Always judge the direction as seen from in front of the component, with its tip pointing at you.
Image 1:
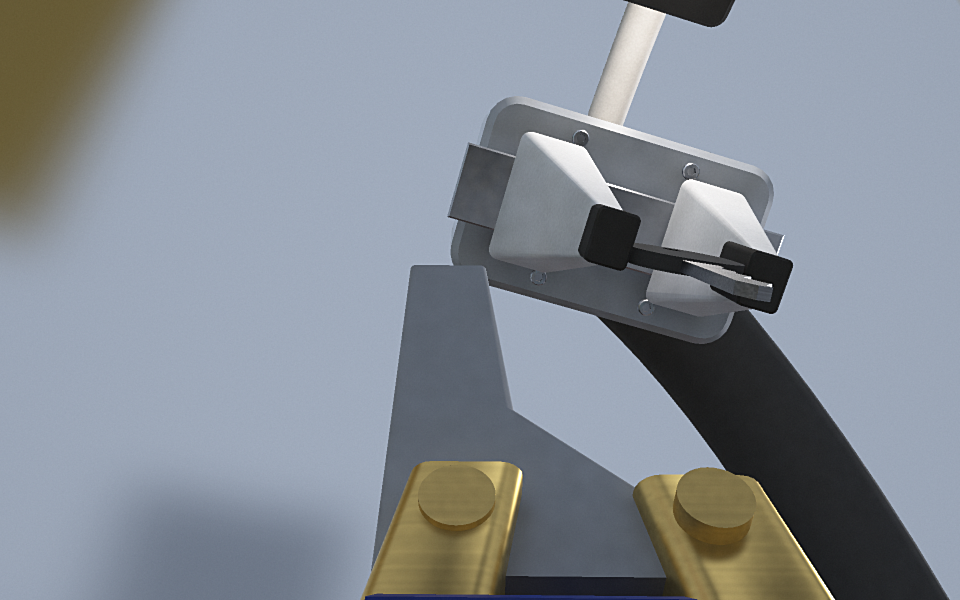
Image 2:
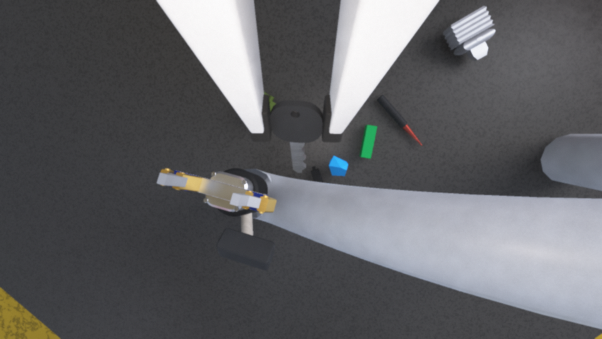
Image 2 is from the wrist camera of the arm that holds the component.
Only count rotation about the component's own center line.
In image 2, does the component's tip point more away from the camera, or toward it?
Away
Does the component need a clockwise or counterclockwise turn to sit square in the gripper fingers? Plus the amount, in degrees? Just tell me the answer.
7 deg clockwise
